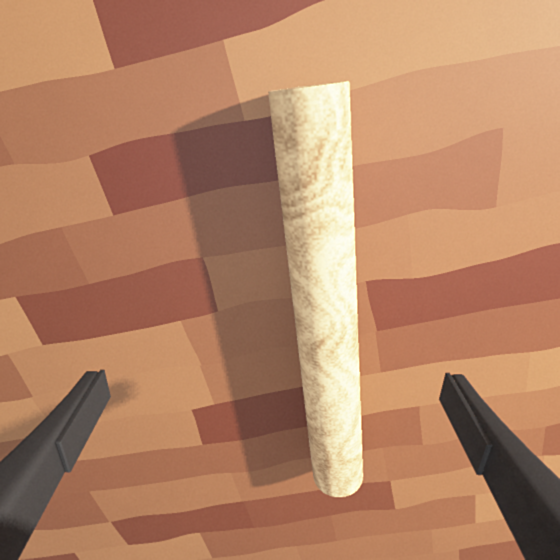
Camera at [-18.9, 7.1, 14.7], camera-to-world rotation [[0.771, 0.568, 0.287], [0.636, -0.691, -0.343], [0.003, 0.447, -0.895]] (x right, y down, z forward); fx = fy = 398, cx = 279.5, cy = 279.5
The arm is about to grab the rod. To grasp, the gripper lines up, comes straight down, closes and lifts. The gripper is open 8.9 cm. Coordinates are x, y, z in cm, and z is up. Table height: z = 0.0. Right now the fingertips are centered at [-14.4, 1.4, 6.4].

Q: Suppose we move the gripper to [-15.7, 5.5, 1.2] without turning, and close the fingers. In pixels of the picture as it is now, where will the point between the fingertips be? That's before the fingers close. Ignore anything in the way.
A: [322, 189]

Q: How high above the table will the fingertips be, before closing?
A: 1.2 cm

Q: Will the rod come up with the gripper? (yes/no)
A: yes

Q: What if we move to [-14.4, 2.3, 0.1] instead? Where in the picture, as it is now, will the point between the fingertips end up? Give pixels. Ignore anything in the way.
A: [290, 264]

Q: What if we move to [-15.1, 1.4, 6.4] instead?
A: [252, 369]

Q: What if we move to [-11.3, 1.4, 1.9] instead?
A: [337, 344]

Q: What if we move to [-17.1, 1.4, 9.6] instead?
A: [156, 433]

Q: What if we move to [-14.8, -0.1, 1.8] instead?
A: [242, 320]

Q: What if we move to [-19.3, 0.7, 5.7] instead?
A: [106, 286]

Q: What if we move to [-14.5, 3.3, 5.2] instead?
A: [313, 311]

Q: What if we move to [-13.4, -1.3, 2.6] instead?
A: [251, 372]
